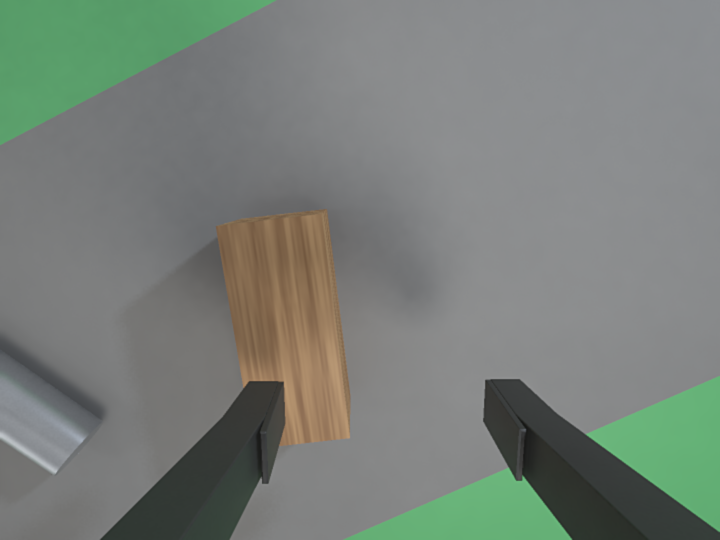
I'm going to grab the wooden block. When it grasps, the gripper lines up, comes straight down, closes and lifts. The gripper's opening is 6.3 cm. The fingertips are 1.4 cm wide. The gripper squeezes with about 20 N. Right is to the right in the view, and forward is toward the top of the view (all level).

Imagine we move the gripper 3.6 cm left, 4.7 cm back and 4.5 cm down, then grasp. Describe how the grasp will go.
The fingers miss it, and close on air.

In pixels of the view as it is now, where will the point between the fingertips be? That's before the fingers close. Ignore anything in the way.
(293, 453)
